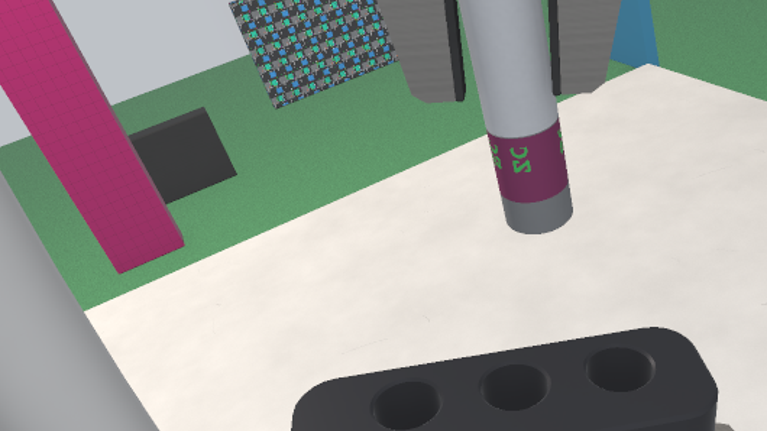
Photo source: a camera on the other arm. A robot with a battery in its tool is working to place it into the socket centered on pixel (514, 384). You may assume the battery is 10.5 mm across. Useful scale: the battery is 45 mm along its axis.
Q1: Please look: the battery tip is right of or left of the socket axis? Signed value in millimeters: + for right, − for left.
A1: 6.2
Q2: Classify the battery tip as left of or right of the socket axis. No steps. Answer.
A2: right
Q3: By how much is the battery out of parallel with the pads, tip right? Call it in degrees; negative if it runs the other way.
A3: 6
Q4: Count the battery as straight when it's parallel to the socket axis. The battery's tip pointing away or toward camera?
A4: away
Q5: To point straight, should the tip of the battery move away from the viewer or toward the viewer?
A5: toward
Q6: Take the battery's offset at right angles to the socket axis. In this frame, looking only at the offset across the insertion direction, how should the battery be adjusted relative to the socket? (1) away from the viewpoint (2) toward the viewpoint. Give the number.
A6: 2
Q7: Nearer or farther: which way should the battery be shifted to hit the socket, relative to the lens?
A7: Nearer
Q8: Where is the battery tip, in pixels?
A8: [539, 216]
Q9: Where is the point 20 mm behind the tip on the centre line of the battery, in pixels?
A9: [518, 99]
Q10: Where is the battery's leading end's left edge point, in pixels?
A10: [507, 221]
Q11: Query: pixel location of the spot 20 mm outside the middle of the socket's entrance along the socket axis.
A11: [505, 289]
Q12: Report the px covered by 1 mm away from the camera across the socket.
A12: 4.1
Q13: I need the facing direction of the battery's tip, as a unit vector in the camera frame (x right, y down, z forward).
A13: [0.17, 0.80, 0.57]
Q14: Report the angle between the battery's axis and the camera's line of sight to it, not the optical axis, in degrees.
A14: 56 degrees
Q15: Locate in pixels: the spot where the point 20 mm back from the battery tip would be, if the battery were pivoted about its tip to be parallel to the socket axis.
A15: [532, 94]
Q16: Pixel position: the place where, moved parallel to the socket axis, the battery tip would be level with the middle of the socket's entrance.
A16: [548, 362]
